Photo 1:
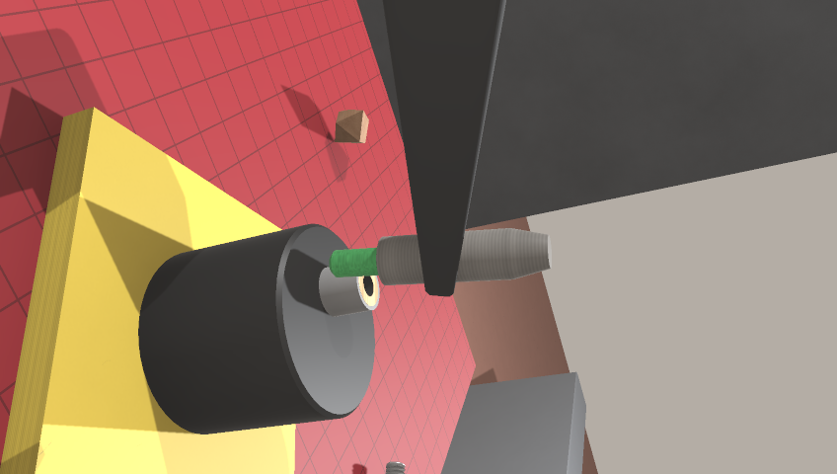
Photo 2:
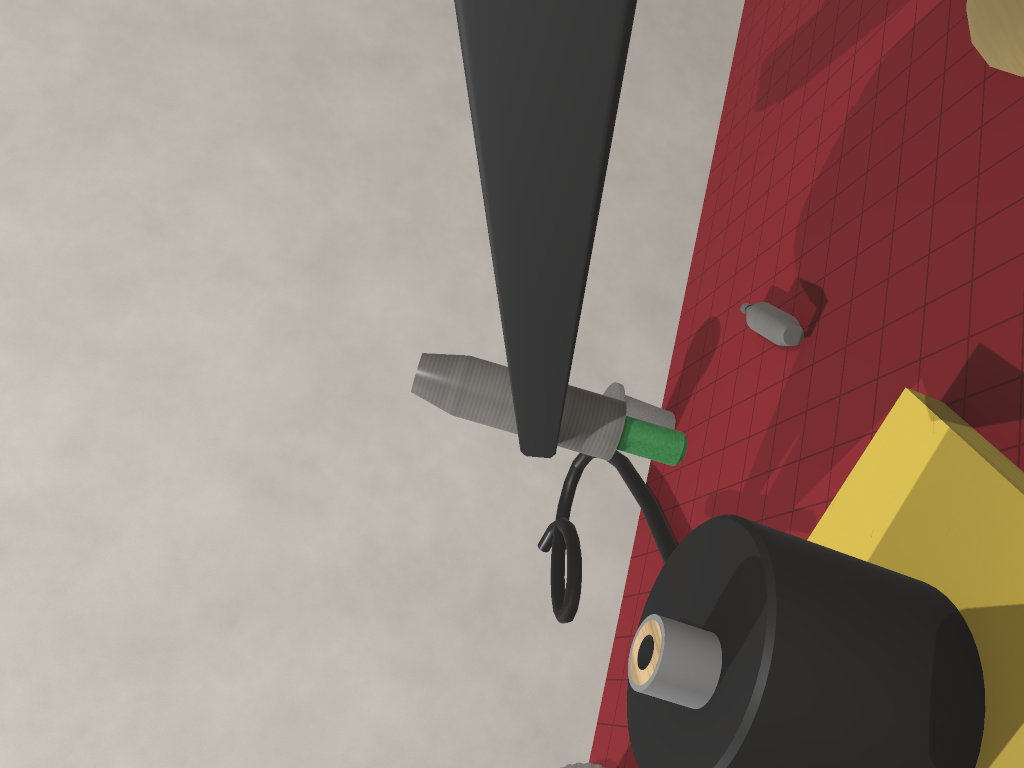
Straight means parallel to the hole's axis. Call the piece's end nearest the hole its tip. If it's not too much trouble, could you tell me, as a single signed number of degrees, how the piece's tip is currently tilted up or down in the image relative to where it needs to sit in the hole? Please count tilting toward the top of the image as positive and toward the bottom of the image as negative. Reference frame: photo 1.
+7°

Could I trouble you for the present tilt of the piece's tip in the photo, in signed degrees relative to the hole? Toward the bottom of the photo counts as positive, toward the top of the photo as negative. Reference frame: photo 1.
-7°

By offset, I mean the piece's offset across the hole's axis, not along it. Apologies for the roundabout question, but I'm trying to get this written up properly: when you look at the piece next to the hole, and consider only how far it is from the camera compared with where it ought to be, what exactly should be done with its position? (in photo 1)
Move it farther from the camera

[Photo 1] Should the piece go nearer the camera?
No

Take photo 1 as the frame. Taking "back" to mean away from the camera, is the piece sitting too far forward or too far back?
too far forward

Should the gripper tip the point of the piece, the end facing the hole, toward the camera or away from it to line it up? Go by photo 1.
Away from it

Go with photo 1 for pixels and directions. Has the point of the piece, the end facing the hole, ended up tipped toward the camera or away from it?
Toward the camera

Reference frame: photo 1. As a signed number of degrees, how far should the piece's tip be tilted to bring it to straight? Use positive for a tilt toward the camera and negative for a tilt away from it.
-4°

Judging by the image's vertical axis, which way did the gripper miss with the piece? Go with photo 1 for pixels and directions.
Up
